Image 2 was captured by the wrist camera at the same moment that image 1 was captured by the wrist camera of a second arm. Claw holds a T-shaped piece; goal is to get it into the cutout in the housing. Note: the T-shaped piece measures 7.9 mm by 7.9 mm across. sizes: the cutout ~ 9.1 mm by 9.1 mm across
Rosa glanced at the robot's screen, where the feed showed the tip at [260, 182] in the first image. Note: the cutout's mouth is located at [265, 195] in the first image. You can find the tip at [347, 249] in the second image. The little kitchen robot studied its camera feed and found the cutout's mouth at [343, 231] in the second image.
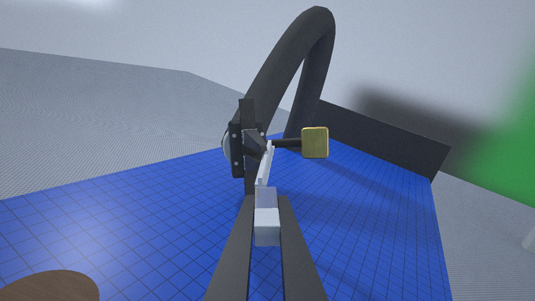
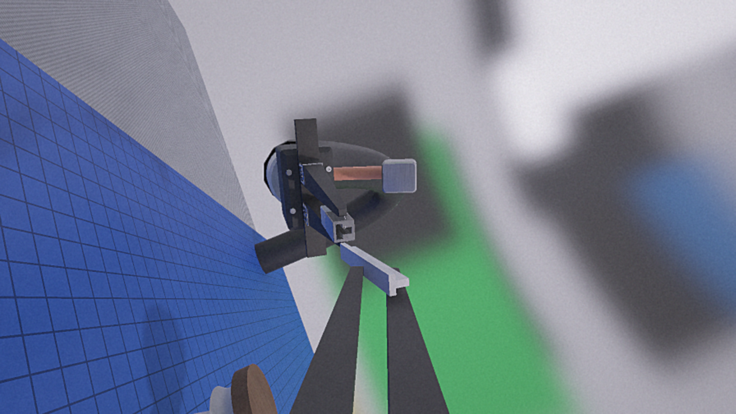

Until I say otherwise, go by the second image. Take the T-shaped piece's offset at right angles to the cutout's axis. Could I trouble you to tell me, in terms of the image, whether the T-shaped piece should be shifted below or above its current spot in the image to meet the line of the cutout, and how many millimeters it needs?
Above, 3.3 mm

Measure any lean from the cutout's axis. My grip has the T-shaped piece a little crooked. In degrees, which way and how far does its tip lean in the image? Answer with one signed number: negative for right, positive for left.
4°

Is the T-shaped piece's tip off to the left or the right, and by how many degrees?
The left, 4°

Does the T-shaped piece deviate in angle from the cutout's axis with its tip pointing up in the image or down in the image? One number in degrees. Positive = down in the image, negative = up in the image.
9

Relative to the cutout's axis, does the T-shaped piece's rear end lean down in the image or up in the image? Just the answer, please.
Up
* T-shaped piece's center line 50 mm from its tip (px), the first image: [268, 148]
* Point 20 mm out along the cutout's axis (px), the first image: [264, 178]
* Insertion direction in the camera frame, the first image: [0.03, 0.40, -0.91]
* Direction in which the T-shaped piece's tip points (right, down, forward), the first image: [-0.12, 0.47, -0.88]
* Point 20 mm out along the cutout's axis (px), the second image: [353, 243]
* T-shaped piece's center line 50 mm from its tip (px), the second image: [388, 276]
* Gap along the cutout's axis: 19.7 mm
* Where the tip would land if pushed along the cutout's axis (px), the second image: [339, 237]
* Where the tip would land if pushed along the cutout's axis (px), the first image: [260, 199]

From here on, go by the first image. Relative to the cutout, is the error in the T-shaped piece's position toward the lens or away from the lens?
Away from the lens

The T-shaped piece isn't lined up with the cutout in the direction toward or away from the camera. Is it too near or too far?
Too far
